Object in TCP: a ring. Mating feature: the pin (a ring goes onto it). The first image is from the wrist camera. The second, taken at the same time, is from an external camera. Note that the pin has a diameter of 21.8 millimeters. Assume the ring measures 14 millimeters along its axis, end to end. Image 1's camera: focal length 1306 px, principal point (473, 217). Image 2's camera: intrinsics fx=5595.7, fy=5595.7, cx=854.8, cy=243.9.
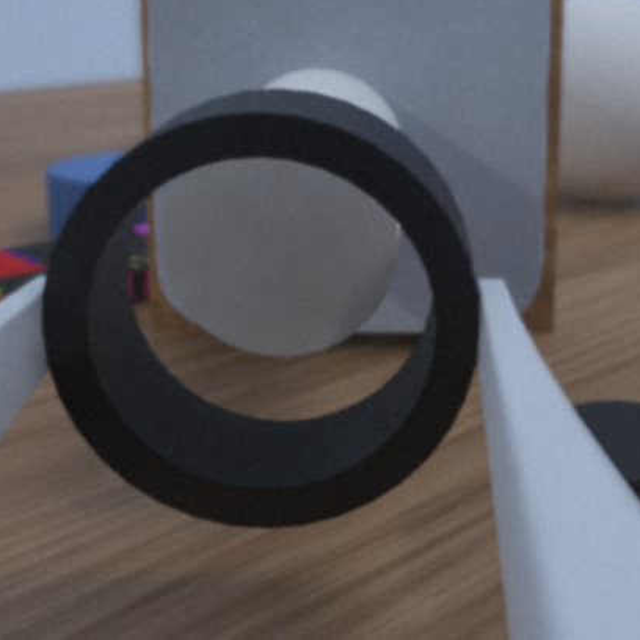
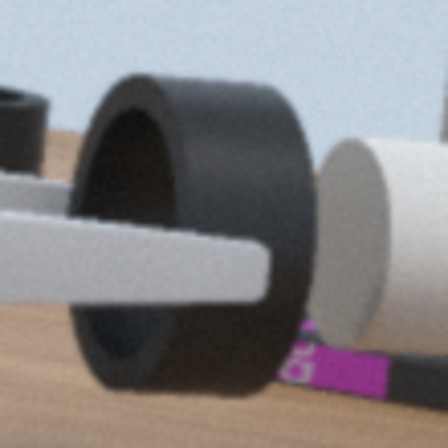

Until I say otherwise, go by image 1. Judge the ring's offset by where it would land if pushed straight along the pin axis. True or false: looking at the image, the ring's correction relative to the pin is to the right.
False
